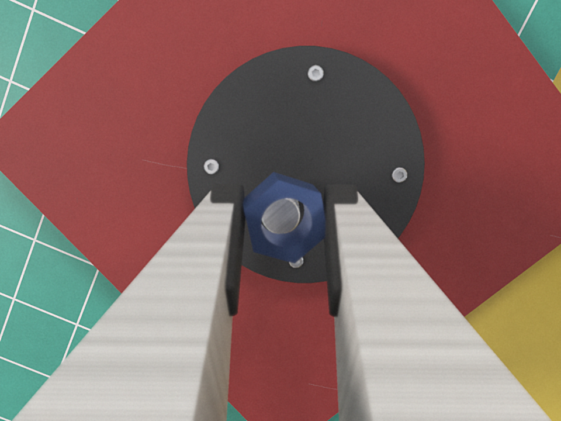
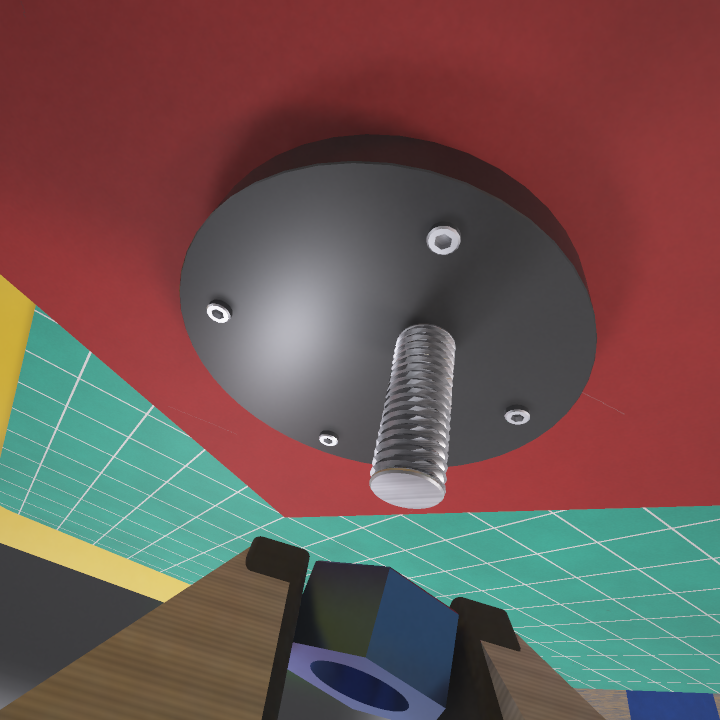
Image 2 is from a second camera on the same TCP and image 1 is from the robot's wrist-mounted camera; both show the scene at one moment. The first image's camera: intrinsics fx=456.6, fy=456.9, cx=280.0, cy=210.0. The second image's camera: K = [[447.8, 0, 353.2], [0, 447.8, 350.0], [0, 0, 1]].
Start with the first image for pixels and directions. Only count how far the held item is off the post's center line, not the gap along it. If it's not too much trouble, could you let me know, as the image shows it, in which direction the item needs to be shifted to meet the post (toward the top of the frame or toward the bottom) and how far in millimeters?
Toward the bottom of the frame, 3.6 mm
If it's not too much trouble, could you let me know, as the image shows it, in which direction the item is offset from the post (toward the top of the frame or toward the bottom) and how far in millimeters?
Toward the top of the frame, 3.6 mm
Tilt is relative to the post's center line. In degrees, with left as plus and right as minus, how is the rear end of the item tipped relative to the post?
-8°
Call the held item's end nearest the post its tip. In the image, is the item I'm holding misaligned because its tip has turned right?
No
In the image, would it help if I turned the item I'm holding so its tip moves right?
Yes
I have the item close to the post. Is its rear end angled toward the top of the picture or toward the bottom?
Bottom
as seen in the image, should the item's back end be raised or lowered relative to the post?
it should be raised.
